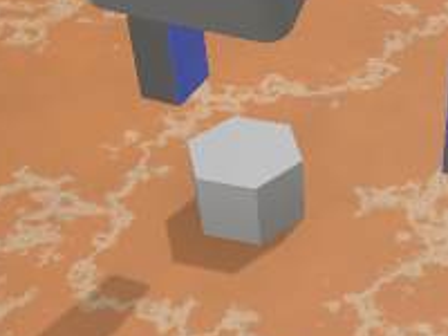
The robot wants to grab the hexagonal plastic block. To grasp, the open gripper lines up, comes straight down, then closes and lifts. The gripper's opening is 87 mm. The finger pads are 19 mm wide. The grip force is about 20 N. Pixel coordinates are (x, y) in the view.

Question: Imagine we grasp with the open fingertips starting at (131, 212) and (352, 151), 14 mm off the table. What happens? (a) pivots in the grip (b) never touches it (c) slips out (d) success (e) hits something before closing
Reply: d
